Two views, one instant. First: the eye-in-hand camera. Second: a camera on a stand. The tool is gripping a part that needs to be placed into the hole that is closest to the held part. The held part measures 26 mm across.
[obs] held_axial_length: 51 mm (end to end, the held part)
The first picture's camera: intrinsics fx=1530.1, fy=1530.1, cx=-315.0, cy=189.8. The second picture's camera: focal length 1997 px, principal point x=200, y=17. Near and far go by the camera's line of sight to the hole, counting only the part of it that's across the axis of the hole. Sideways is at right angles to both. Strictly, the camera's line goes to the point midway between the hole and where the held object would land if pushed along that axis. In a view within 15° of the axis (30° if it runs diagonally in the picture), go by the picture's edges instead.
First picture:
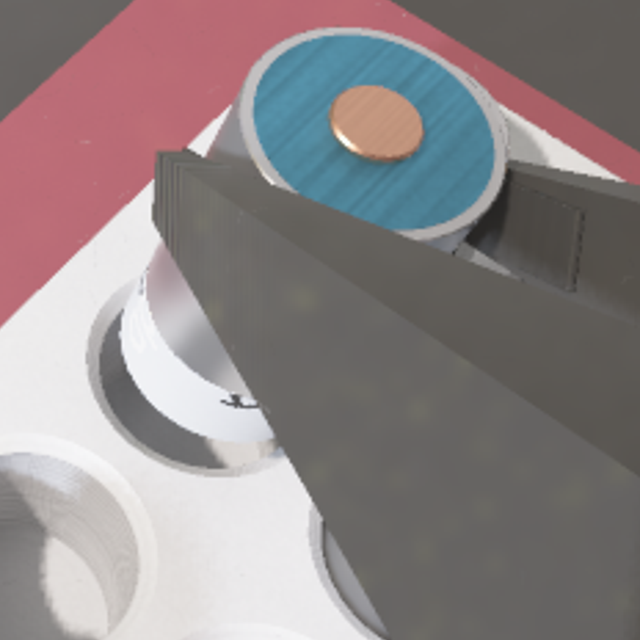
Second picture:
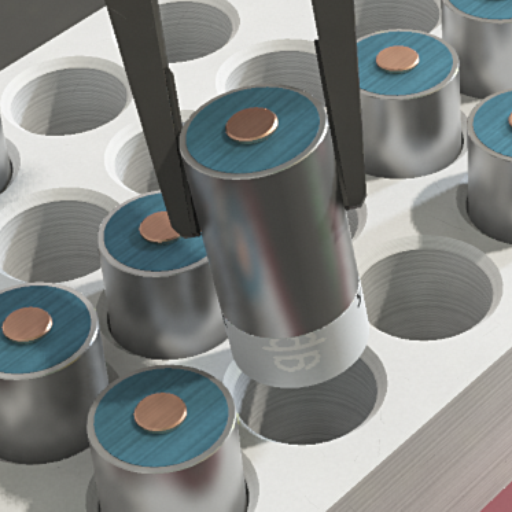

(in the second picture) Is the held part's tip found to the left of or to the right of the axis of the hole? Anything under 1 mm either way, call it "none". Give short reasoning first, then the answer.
Tip at x=300, y=338, hole at x=304, y=384
Gap along the axis ≈ 9.9 mm
Pushed straight in, it lands at x=303, y=377
Its miss has a component of 0.3 px to the left
Scale that way ≈ 5.33 px/mm
Offset = 0.3 / 5.33 = 0.1 mm
Answer: none
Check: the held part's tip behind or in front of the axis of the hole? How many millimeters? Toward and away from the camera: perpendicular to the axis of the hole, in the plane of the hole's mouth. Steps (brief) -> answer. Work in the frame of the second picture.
The second picture: tip at x=300, y=338, hole at x=304, y=384
The first picture: tip at x=222, y=348, hole at x=205, y=366
Let g be the gap along the axis, d the offset away from the second picture's camera, and s the offset to the right in the second picture
s ≈ 0.0 mm
In the second picture it looks 8.5 mm out along the axis: 0.72 g + 0.7 d = 8.5
In the first picture it looks 3.1 mm out along the axis: 0.46 g - 0.77 d - 0.43 s = 3.1
Solving: g = 9.9 mm, d = 1.9 mm
Answer: Behind, 1.9 mm
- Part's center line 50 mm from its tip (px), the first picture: x=373, y=127
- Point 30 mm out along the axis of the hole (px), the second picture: x=293, y=262
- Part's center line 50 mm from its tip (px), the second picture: x=252, y=128
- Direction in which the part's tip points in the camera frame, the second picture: [0.19, 0.81, 0.56]
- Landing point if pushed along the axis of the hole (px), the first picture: x=207, y=380
